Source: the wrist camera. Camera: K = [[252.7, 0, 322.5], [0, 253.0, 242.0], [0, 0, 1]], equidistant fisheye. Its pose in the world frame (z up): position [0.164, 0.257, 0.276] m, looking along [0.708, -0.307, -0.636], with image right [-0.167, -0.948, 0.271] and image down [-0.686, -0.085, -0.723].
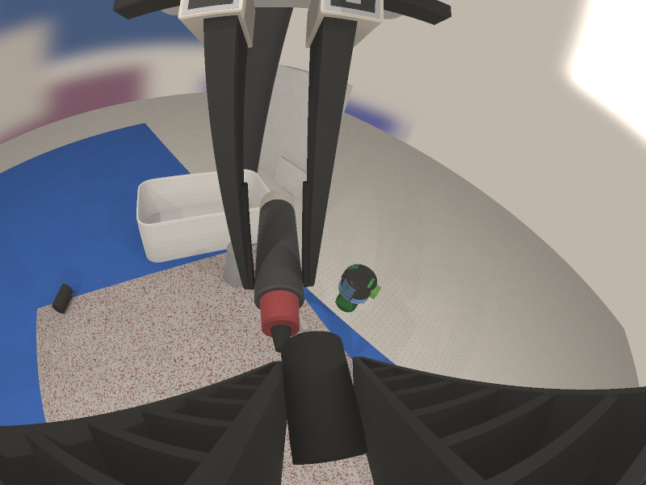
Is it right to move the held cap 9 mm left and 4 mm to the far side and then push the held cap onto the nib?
No. Tilt the held cap's rear end 4° to the far side, pivoting on its leading end. Then make that move, and slide it straight on.

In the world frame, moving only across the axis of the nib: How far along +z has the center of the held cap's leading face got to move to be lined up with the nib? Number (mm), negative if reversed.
-6

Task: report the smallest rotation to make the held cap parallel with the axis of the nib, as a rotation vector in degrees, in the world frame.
[0, -4, 0]

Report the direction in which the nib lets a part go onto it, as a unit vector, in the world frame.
[1.00, -0.03, -0.03]

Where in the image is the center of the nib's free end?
(282, 350)

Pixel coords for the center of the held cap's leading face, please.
(311, 346)

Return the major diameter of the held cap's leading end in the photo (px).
62 px

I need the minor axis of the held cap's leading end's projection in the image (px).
29 px

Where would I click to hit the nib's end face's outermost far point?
(282, 352)

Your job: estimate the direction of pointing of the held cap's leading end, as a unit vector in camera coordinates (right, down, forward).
[-0.16, -0.60, 0.78]

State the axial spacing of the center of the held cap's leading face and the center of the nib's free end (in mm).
1 mm

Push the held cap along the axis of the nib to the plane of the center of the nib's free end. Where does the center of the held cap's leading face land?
(310, 342)
